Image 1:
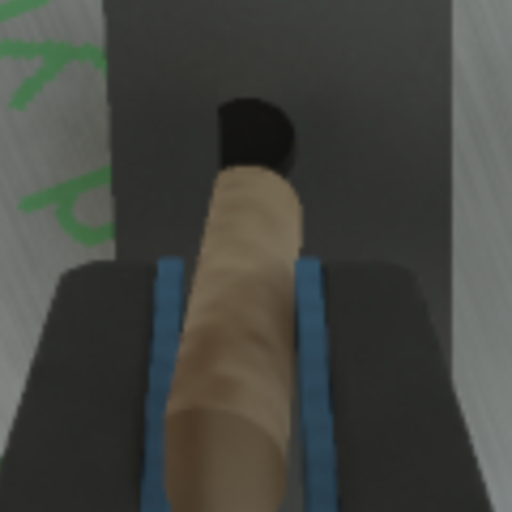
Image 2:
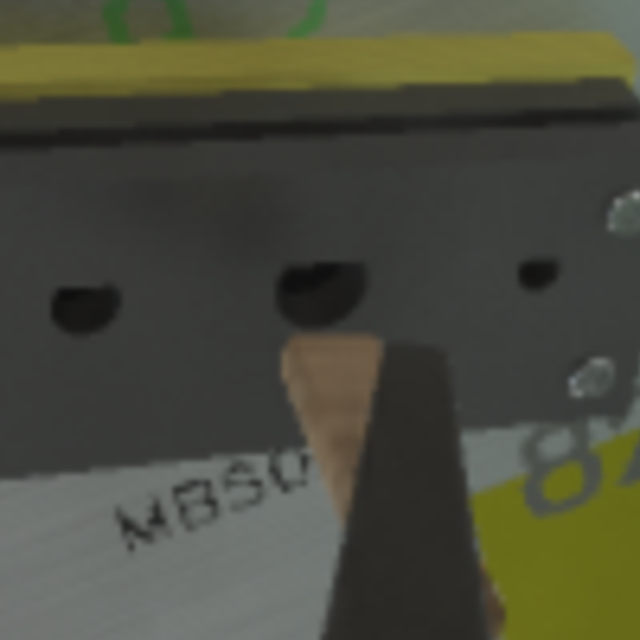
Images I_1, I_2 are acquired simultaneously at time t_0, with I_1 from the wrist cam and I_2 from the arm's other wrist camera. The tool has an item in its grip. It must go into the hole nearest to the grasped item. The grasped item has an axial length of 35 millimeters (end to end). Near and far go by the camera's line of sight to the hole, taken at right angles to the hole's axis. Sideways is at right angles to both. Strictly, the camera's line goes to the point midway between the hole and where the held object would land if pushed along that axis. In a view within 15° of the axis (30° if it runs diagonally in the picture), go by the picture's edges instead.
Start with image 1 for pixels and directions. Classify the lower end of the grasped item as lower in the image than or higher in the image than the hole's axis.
lower
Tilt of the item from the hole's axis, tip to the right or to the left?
right
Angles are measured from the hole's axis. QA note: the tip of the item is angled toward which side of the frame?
Right
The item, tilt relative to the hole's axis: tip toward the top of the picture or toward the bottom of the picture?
up
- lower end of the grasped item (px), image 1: (248, 215)
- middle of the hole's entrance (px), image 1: (247, 146)
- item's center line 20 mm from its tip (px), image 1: (229, 340)
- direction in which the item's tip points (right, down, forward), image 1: [0.06, -0.31, 0.95]
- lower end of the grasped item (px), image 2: (330, 359)
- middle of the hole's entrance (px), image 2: (322, 287)
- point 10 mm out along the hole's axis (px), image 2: (360, 352)
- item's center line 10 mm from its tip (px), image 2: (359, 426)
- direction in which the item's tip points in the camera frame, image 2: [-0.26, -0.45, 0.86]
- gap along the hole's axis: 11 mm
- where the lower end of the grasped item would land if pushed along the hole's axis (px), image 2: (290, 289)
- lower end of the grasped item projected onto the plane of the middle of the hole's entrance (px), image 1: (247, 179)
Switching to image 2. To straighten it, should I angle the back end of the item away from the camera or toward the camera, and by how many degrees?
Away from the camera, 6.6 degrees
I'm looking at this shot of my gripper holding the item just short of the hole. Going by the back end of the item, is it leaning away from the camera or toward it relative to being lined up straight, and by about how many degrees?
Toward the camera, 6.6°
